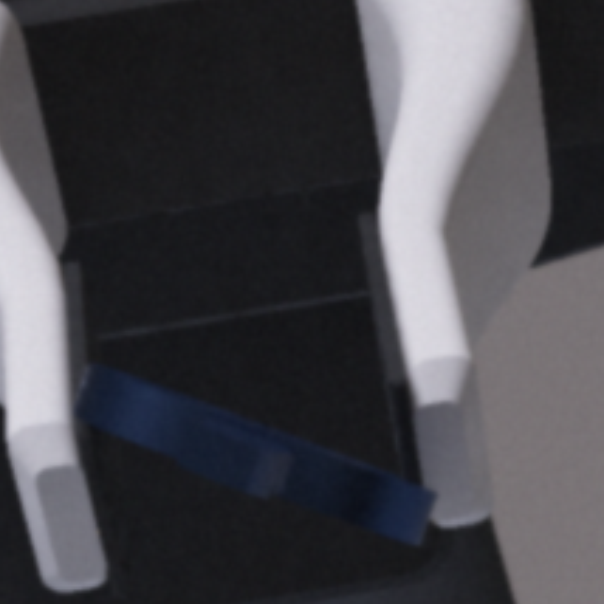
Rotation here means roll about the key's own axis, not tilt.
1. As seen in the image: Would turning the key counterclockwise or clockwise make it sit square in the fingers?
counterclockwise

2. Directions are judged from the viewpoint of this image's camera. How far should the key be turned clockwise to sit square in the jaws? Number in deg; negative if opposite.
-30
